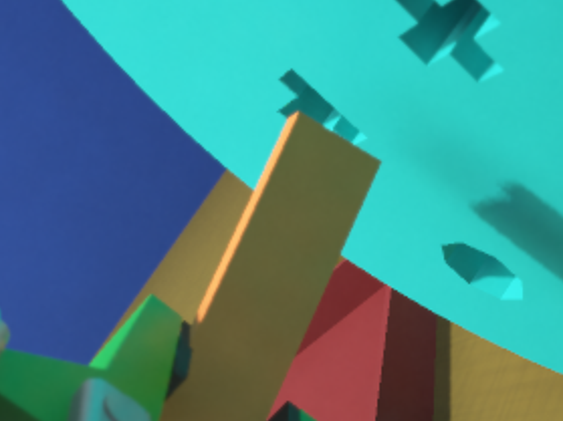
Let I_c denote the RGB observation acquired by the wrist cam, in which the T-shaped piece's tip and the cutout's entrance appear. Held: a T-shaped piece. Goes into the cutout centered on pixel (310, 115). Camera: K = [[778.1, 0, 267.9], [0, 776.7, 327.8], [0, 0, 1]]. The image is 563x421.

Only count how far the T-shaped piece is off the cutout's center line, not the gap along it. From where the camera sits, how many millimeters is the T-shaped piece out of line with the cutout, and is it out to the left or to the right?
4.0 mm, to the right
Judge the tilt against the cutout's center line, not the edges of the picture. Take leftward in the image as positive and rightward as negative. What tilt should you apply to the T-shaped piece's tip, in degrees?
-12°
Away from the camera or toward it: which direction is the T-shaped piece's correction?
Away from the camera.
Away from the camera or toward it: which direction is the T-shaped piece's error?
Toward the camera.
